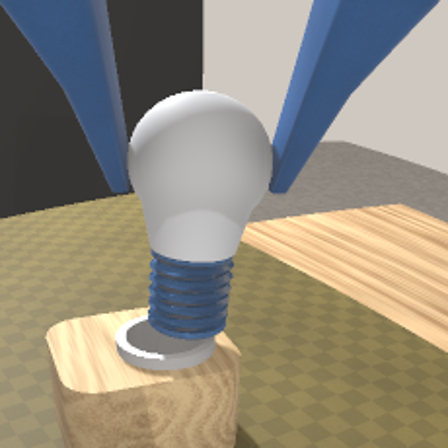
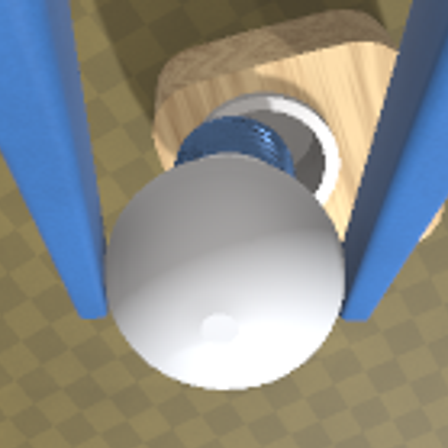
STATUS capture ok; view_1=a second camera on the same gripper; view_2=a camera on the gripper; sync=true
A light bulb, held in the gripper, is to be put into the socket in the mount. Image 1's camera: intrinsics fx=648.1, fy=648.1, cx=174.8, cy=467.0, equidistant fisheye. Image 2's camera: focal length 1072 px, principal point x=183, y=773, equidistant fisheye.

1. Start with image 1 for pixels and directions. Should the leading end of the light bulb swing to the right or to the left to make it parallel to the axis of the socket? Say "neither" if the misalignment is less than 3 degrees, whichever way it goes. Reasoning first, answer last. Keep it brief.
Leading end at x=186, y=322
50 mm back along its center line: x=199, y=170
If it were straight, that would be at x=187, y=170
The difference has a component of 11.4 px to the right
At about 3.48 px/mm, that's 11.4 / 3.48 = 3.3 mm
Its tail end leans asin(3.3 / 50) = 4° that way, so its leading end points to the left
So: Right
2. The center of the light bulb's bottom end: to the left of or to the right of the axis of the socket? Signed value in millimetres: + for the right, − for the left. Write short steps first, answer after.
Leading end at x=186, y=322, socket at x=165, y=334
Gap along the axis ≈ 4.9 mm
Pushed straight in, it lands at x=186, y=336
Its miss has a component of 21.2 px to the right
Scale that way ≈ 3.08 px/mm
Offset = 21.2 / 3.08 = 6.9 mm
So: 6.9
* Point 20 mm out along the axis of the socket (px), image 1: x=165, y=278
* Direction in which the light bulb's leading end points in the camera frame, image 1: [-0.06, 0.78, 0.63]
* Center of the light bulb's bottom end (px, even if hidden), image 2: x=234, y=167
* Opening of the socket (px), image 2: x=265, y=164
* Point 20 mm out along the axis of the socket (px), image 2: x=271, y=198
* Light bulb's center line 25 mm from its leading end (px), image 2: x=230, y=211
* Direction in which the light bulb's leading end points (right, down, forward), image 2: [0.07, -0.80, 0.60]
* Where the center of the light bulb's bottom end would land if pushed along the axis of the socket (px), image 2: x=233, y=160
